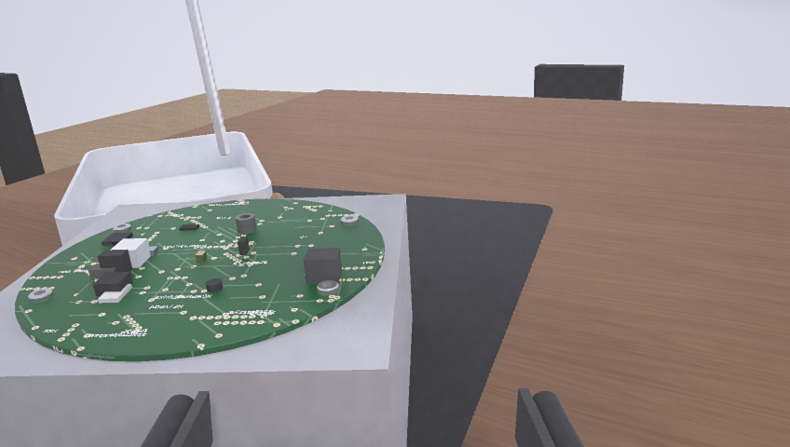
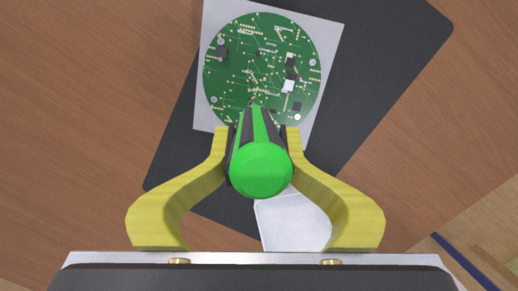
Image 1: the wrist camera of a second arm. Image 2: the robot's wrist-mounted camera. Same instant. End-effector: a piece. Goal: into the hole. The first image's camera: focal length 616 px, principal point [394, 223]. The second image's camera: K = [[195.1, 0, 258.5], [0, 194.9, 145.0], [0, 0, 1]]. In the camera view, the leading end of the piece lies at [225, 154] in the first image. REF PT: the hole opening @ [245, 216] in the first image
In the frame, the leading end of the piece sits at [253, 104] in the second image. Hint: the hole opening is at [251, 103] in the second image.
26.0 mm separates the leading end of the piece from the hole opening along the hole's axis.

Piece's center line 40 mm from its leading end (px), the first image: [200, 41]
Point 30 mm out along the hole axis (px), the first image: [233, 140]
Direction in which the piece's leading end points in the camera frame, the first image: [0.10, 0.92, 0.38]
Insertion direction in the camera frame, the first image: [0.06, 0.93, 0.37]
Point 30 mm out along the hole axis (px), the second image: [249, 109]
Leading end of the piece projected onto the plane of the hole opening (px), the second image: [254, 100]
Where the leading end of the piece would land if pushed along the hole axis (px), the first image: [235, 220]
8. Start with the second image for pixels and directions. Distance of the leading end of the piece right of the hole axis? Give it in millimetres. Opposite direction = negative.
3
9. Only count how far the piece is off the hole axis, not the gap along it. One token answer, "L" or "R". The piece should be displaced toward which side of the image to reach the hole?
L
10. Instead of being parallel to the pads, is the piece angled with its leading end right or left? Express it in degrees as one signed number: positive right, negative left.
-2
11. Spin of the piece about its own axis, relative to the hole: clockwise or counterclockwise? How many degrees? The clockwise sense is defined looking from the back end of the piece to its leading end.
Can't tell exactly from this view: somewhere between 19° clockwise and 41° counterclockwise. A closer look or another angle would help.
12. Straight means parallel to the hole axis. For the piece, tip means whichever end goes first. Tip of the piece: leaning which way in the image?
Left
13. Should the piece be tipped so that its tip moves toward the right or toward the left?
Its tip should move toward the right.
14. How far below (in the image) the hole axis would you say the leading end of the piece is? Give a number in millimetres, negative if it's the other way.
-4
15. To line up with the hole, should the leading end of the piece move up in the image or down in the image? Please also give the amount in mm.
Down, 4 mm
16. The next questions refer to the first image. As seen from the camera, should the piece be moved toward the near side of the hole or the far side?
far
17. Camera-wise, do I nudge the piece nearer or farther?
farther
